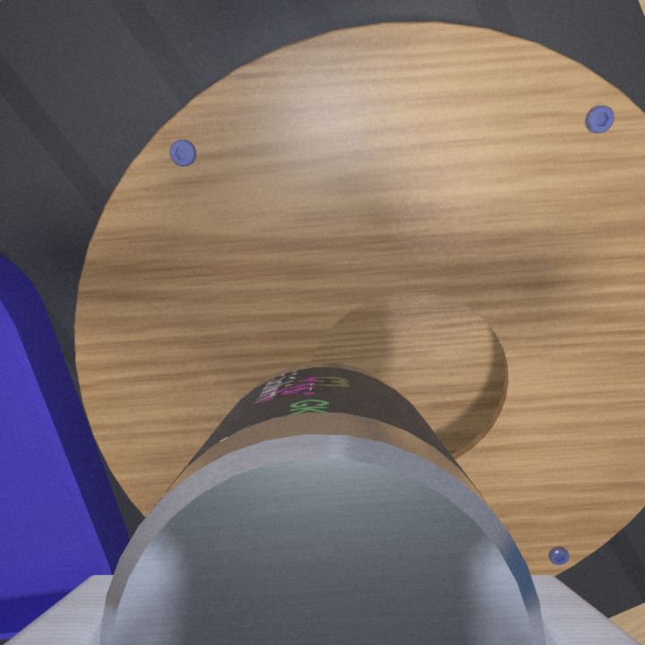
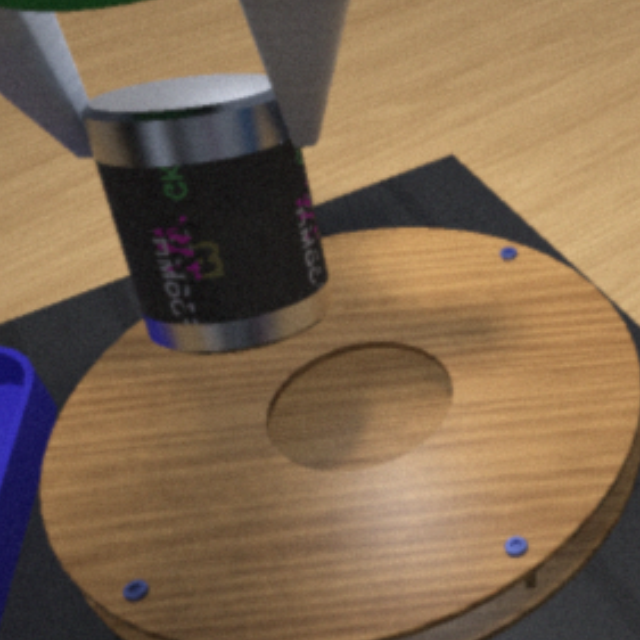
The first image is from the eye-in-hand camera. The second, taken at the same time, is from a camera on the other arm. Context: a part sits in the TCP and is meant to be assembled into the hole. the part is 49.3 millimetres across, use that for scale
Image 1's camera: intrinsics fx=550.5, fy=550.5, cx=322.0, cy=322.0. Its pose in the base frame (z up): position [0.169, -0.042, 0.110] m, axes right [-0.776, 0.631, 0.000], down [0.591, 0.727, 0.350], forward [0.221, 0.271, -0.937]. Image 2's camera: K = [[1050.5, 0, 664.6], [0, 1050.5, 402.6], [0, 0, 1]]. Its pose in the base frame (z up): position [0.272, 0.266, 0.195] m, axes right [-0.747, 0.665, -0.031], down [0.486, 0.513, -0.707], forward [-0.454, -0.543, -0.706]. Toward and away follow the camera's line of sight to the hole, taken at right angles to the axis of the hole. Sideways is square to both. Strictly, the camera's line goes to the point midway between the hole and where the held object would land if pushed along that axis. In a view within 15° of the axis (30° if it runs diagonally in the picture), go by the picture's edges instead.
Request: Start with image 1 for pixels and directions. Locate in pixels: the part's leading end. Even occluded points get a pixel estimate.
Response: [324, 471]
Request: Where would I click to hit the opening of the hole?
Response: [407, 388]
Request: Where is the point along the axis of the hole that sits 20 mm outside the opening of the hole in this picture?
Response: [419, 425]
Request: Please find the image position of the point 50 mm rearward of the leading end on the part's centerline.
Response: [322, 598]
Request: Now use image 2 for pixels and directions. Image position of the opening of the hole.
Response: [360, 402]
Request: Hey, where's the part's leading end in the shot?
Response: [244, 320]
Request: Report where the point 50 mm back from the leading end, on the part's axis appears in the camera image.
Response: [198, 142]
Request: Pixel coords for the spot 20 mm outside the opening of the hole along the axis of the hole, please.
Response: [344, 354]
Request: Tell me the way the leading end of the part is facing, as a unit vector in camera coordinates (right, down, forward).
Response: [0.05, 0.88, 0.47]
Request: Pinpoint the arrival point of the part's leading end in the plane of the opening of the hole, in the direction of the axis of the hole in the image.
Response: [282, 411]
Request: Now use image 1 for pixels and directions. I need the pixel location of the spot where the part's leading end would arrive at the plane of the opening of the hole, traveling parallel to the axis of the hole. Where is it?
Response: [323, 394]
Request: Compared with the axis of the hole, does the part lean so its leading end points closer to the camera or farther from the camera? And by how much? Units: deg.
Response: Farther, 17°
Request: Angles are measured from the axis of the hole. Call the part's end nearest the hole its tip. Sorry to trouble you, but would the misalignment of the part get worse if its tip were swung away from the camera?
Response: Yes
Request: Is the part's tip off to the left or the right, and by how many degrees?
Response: The left, 2°
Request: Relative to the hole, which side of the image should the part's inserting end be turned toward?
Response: Right
